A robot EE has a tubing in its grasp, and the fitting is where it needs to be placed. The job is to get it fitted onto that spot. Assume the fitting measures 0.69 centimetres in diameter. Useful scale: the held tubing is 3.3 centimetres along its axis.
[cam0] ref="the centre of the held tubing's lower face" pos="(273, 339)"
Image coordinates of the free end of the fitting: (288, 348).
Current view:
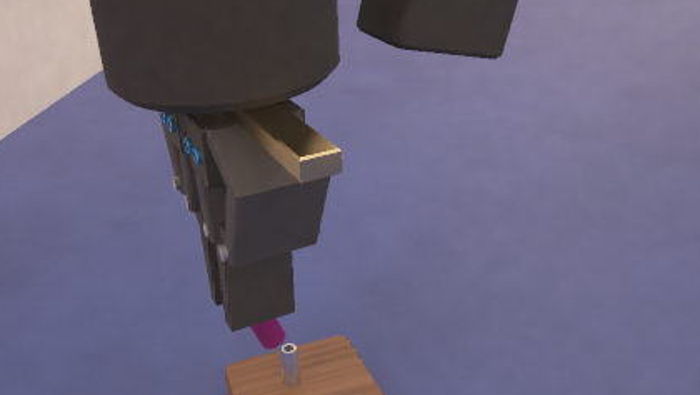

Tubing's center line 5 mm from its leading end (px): (268, 330)
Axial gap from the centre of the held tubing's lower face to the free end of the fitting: 3.1 mm
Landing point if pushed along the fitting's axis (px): (274, 346)
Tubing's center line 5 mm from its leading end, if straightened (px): (272, 327)
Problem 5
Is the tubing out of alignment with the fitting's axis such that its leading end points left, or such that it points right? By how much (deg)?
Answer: 19.2° right
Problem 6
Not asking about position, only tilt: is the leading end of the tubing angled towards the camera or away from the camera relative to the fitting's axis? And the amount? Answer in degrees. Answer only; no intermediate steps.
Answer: 6.4° away
